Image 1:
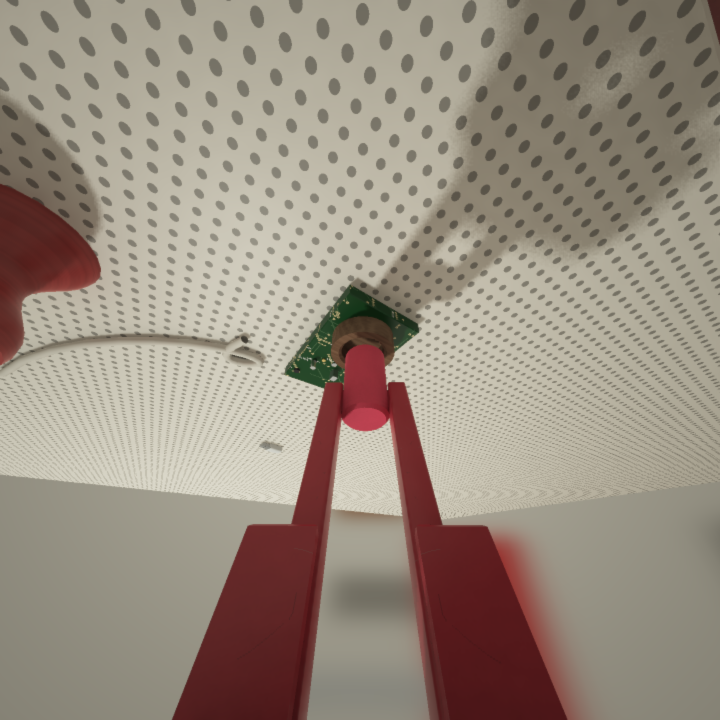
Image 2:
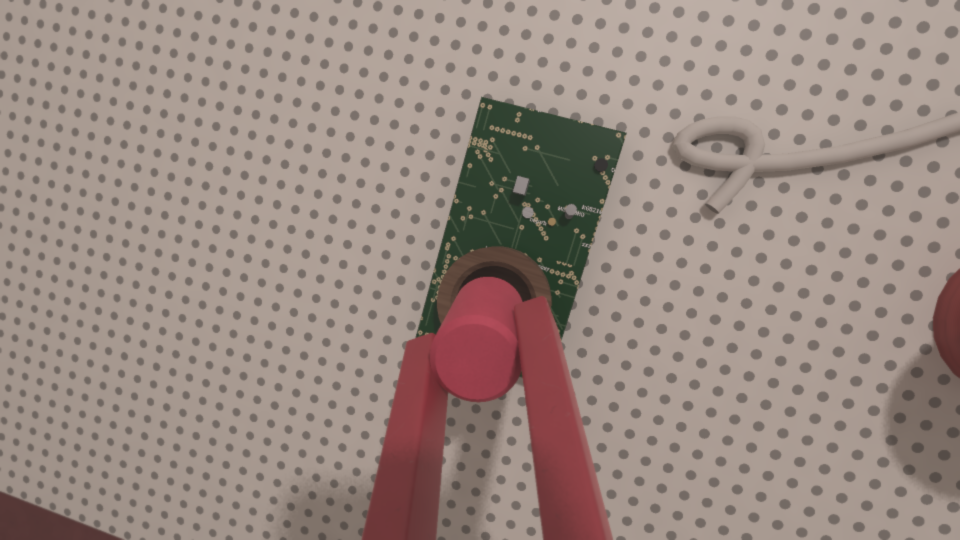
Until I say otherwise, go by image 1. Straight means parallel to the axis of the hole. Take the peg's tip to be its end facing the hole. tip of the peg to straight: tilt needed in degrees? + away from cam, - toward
-9°
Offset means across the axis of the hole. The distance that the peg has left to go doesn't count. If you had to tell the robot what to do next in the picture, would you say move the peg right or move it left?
I'd say move it left.
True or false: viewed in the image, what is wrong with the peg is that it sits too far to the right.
True
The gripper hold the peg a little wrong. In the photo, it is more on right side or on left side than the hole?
Right side
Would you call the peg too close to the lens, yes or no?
Yes
